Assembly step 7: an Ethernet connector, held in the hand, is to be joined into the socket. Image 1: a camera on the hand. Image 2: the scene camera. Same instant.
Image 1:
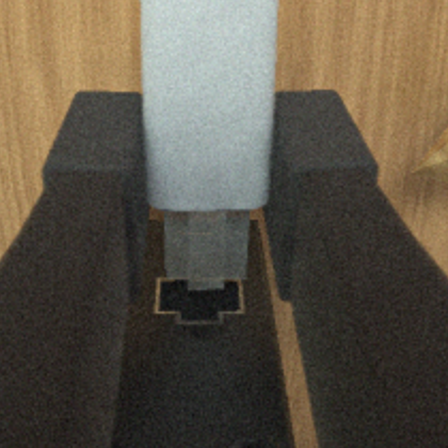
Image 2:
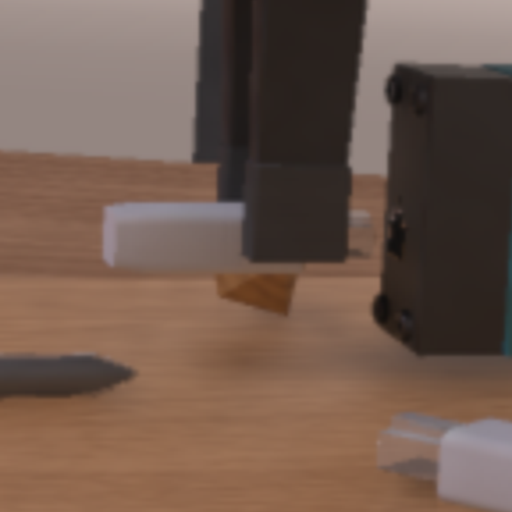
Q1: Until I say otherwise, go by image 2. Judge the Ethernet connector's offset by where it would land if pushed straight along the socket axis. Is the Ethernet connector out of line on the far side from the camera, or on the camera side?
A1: On the far side from the camera, 0.9 mm.
